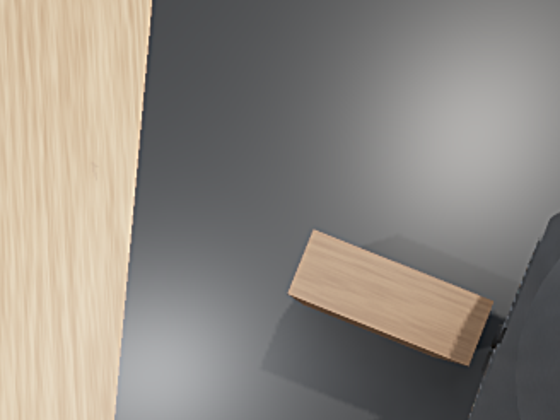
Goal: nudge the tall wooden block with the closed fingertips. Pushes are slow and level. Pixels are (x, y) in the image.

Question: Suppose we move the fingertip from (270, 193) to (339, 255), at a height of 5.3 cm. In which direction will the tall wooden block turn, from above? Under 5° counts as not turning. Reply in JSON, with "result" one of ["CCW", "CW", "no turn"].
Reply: {"result": "no turn"}
